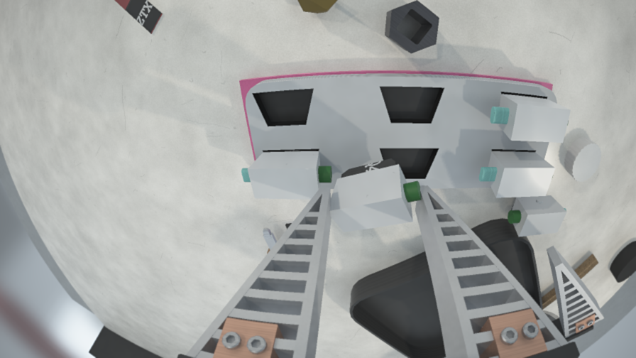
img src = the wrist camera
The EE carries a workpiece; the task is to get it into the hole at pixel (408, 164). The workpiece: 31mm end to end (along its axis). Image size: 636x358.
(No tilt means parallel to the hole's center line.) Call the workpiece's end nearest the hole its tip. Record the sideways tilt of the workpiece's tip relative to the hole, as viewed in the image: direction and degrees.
Right, 8.4°

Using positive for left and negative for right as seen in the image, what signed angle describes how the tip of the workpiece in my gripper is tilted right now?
-8.4°

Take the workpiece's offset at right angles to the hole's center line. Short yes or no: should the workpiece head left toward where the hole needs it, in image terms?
No

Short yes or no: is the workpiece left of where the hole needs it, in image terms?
Yes

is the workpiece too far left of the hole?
yes

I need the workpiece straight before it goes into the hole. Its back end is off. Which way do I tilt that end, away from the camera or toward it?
Toward the camera.

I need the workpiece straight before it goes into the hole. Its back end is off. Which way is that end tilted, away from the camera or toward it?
Away from the camera.

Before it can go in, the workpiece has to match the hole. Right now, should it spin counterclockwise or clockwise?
clockwise
